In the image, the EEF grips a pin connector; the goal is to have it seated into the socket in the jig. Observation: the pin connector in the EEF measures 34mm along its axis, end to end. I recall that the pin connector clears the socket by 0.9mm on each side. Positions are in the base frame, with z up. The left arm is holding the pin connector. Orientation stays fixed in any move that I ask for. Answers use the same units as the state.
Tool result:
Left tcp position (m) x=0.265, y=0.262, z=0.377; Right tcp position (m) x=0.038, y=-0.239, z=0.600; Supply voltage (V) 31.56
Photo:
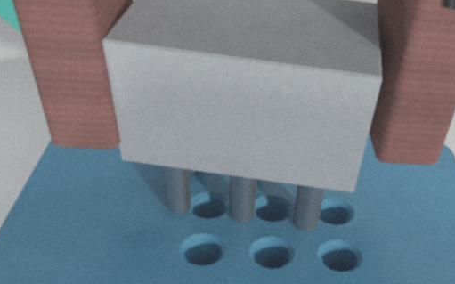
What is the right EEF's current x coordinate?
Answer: 0.038
